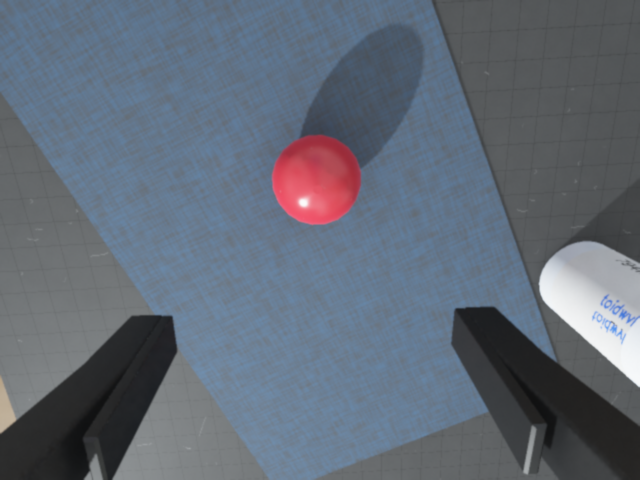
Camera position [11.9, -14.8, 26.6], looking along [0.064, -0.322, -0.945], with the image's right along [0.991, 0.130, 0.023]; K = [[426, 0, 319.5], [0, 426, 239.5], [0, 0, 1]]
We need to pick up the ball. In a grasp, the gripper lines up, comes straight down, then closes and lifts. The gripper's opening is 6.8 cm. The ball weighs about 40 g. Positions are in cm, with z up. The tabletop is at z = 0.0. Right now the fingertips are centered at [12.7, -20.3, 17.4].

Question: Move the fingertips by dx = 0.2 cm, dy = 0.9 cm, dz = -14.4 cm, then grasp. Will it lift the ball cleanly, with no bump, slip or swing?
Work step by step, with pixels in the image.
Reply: Open fingertips: [256, 182] and [378, 179]
Their height above the table: 3.0 cm
Way in: clear.
The fingers overlap it by 2.0 cm from their tips.
Width at the pads: 4.8 cm
Once gripped, the pads press on it about 10° from head-on.
Weight: about 40 g
Center of mass: [316, 180], 0.1 cm horizontally from the middle of where it's gripped
The pads can hold that.
Answer: Yes.
